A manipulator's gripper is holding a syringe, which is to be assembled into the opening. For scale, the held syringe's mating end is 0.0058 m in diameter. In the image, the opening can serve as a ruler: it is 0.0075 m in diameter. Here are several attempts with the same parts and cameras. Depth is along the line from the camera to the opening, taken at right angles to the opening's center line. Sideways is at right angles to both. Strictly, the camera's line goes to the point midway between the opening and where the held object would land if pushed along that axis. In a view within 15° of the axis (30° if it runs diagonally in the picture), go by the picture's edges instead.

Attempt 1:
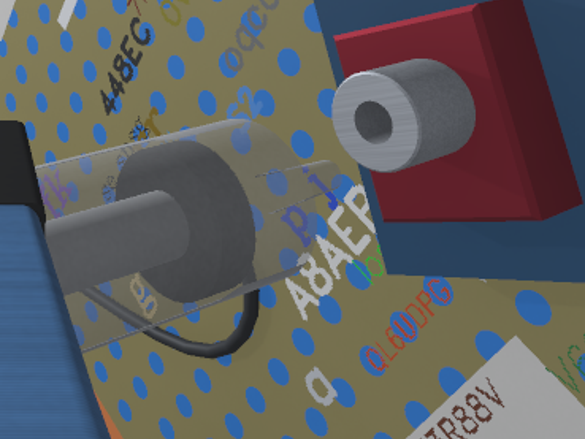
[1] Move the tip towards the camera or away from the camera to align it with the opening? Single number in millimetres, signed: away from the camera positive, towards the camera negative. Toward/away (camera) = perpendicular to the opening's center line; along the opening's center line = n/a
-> 5.0
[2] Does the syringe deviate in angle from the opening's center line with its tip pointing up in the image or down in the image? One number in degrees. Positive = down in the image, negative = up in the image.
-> 0.5
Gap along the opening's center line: 20.0 mm

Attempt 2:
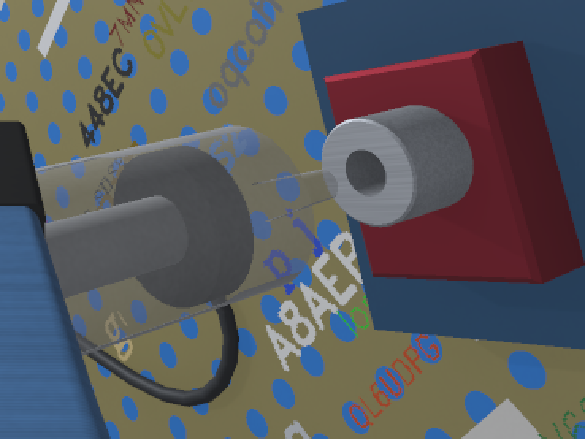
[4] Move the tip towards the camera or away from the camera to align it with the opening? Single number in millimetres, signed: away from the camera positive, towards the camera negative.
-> 0.0
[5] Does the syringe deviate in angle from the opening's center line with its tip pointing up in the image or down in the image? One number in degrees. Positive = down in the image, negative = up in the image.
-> 0.0
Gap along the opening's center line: 9.7 mm

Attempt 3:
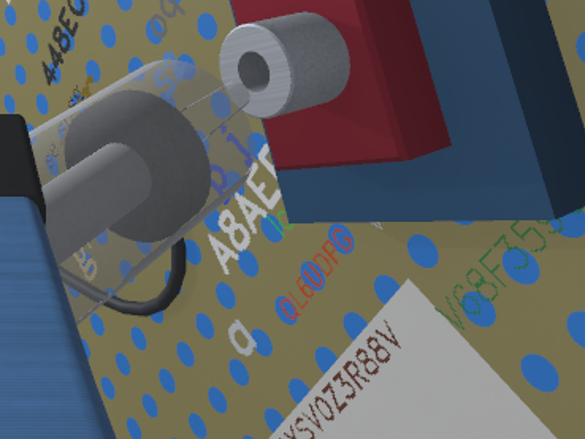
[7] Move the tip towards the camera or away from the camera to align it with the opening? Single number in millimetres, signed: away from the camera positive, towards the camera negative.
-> 7.0
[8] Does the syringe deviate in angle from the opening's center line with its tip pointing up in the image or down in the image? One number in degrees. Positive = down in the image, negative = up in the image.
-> -11.7
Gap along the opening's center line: 12.2 mm

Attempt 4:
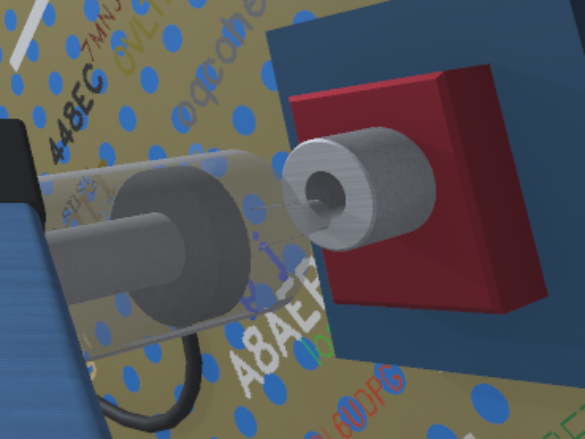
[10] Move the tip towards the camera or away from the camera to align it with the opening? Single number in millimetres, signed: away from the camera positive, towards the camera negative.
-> -2.3
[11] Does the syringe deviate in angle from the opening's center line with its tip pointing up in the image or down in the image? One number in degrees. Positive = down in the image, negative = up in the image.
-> 2.0
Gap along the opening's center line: 0.3 mm

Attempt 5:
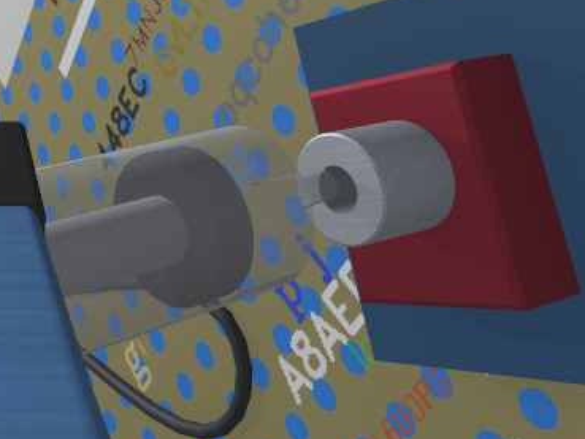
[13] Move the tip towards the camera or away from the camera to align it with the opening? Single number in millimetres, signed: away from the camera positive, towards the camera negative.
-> -1.8
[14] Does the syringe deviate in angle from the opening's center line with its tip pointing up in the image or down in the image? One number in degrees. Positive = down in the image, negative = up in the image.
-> -2.4
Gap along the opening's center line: 0.3 mm

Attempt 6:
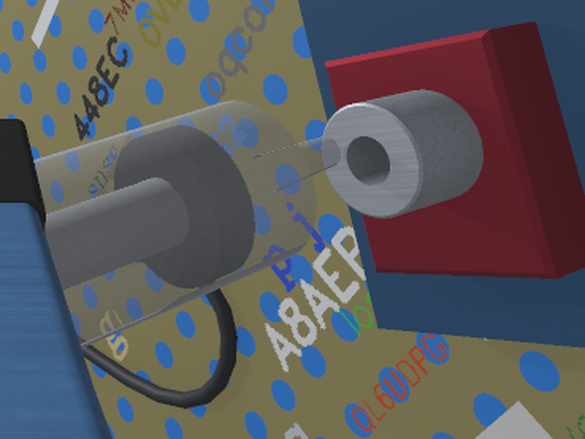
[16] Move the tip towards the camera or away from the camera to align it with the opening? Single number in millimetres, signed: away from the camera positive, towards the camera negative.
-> -4.3
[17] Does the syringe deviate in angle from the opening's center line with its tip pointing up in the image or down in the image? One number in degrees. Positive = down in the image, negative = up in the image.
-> -4.1
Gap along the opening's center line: 2.6 mm

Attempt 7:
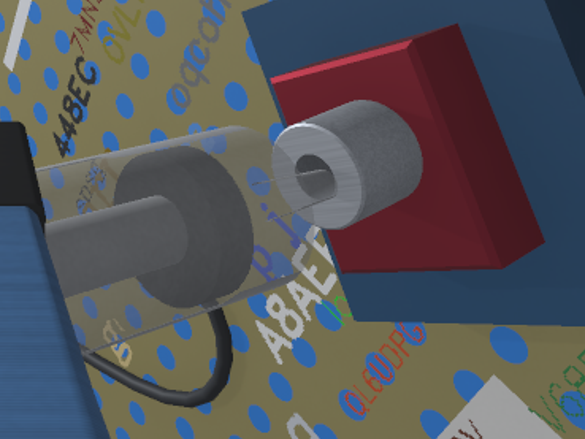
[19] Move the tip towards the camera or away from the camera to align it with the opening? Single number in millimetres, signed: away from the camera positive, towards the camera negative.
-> 2.4
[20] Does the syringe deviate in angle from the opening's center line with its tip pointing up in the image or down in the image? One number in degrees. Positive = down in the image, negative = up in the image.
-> 5.9
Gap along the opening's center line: 1.3 mm

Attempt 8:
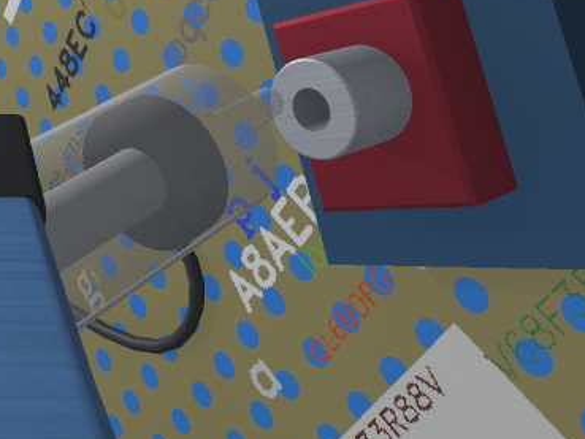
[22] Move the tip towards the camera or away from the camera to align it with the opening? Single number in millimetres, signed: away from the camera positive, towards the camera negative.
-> 1.6
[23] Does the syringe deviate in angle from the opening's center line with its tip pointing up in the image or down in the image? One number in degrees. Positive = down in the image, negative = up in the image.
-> -9.8
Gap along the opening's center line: 10.4 mm
